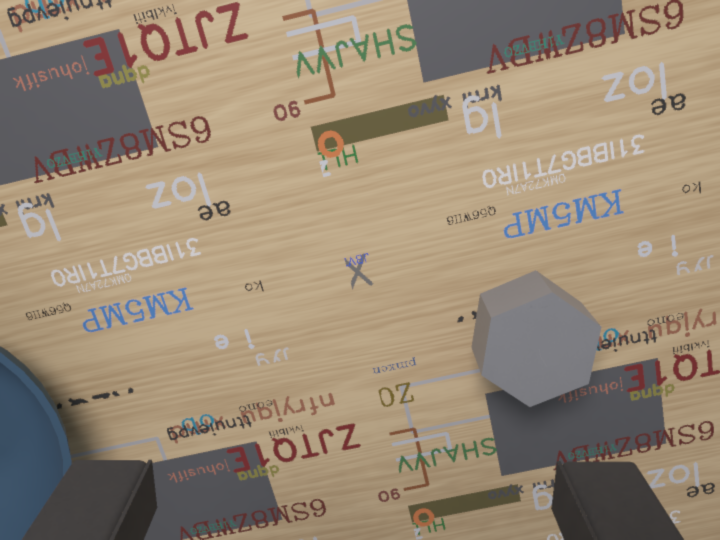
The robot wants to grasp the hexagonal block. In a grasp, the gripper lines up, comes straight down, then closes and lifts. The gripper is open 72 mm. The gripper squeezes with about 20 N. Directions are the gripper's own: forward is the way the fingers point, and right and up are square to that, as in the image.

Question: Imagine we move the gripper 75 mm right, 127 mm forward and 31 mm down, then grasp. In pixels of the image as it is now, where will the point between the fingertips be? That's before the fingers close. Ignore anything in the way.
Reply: (556, 341)

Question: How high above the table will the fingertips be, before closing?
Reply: 10 mm

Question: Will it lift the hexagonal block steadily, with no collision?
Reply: Yes.

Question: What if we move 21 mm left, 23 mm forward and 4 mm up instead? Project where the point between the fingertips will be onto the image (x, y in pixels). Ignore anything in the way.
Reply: (255, 398)

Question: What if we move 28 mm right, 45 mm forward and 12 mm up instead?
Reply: (472, 322)

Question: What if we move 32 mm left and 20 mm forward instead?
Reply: (200, 423)

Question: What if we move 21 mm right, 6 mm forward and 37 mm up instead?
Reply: (479, 281)

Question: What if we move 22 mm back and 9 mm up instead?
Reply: (354, 527)

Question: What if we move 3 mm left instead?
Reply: (335, 484)

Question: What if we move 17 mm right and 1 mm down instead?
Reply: (446, 490)
